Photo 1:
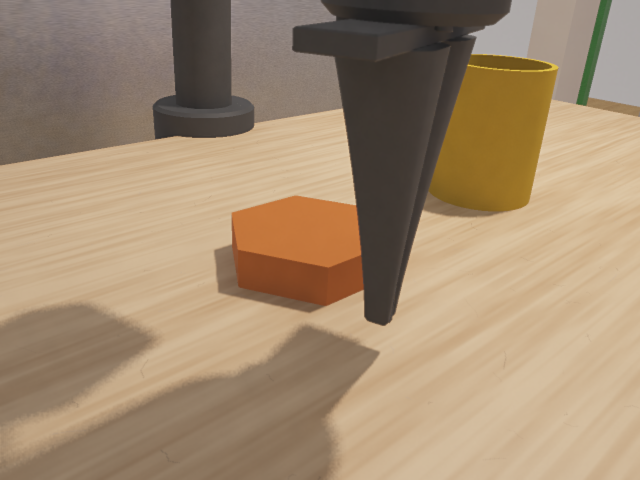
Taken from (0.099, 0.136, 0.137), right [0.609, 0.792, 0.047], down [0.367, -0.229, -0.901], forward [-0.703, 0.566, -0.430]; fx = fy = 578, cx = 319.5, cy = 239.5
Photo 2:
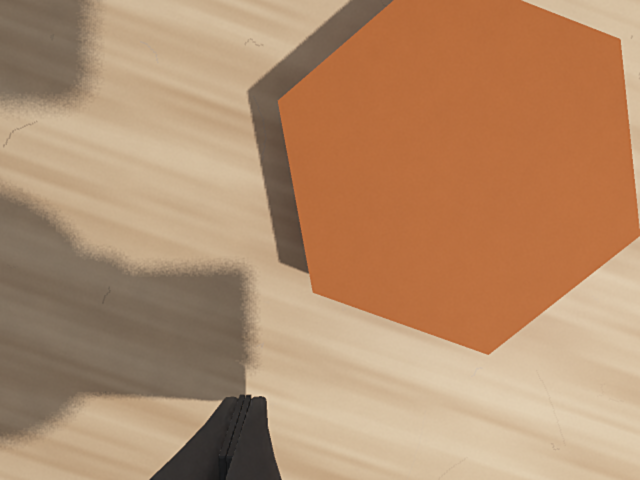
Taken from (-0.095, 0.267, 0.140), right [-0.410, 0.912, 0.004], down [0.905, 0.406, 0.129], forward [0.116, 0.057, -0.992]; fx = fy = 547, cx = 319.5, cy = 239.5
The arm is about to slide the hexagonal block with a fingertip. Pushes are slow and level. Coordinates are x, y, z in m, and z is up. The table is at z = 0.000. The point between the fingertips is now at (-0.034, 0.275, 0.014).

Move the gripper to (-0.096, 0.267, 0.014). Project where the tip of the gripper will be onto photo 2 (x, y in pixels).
(317, 167)

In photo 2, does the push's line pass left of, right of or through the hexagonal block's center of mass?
Left of it

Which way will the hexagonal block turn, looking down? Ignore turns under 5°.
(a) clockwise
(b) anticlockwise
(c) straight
a
